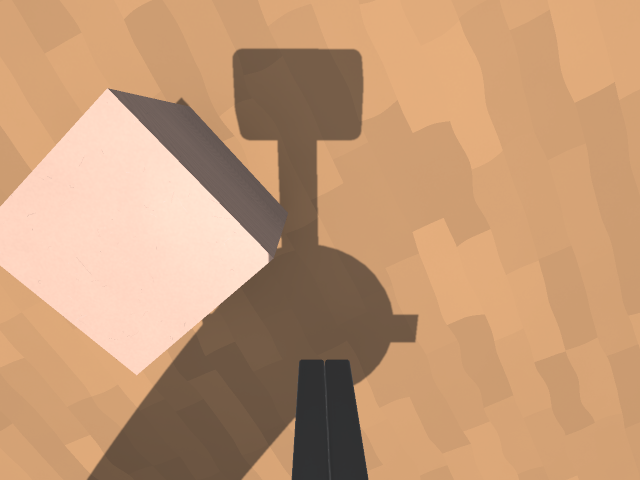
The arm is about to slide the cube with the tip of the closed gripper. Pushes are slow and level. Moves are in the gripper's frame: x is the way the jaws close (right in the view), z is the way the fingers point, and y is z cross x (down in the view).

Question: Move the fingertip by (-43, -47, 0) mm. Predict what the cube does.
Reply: It slides along with almost no turn.

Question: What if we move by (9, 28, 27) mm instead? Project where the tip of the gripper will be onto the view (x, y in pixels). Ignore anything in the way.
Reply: (341, 394)

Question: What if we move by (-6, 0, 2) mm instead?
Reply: (308, 380)

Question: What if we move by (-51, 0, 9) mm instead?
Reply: (187, 367)
